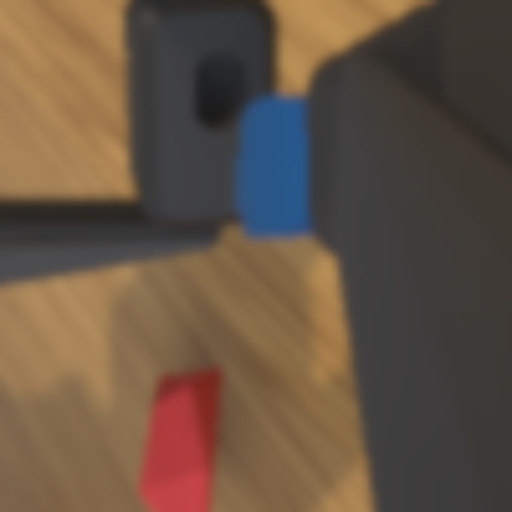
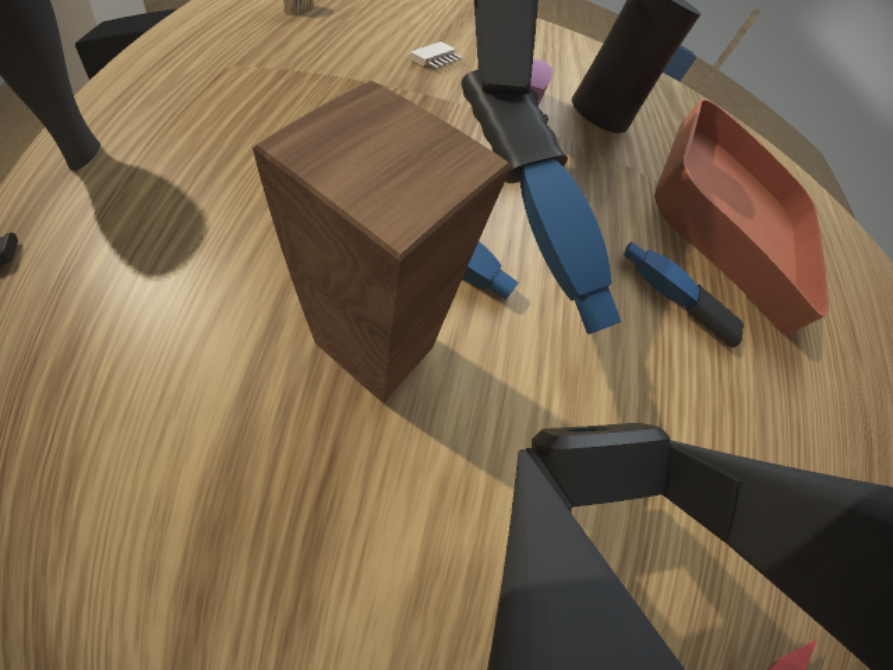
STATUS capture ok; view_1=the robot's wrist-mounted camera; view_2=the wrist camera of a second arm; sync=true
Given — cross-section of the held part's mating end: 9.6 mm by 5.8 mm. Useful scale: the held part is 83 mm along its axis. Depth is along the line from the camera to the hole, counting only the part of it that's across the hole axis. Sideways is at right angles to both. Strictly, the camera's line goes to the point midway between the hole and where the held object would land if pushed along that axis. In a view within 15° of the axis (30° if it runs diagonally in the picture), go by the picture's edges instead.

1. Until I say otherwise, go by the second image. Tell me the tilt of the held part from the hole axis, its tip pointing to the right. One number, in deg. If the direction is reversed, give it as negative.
18
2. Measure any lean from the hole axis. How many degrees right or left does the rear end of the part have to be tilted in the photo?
18° right.
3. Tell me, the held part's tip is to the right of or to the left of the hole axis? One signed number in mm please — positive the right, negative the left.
4.7
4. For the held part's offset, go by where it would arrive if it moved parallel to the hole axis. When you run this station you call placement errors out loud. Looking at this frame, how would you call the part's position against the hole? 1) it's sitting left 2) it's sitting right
2
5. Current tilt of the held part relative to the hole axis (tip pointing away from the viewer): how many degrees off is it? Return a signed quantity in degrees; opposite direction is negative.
7
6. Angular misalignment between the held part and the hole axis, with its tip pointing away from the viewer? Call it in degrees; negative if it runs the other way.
7
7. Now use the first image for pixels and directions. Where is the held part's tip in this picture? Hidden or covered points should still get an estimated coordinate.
(258, 181)
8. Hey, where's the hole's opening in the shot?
(221, 92)
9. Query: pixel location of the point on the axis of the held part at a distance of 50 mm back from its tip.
(374, 151)
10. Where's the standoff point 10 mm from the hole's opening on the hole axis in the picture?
(235, 110)
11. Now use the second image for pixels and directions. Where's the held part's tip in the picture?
(604, 328)
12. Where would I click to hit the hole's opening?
(587, 429)
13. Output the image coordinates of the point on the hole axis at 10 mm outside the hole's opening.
(587, 389)
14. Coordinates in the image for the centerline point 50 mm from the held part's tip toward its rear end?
(531, 158)
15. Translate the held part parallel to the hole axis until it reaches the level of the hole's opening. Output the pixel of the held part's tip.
(606, 428)
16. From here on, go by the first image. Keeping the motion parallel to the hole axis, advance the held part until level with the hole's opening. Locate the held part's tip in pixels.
(220, 128)
